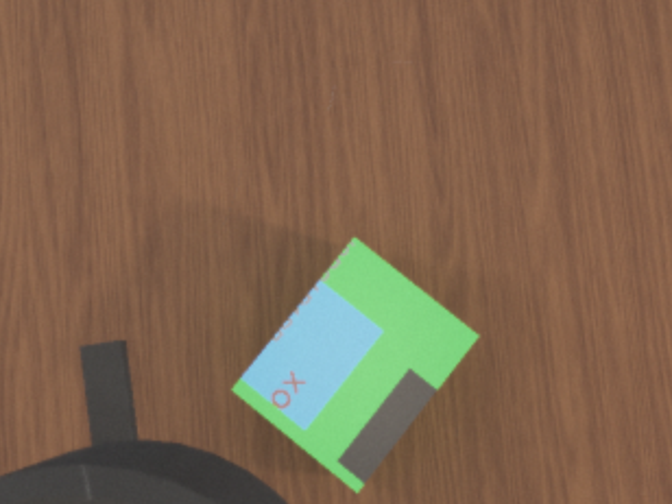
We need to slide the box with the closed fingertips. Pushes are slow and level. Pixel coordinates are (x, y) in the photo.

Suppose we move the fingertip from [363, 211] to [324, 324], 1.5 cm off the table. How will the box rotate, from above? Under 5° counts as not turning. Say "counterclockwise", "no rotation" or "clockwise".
counterclockwise
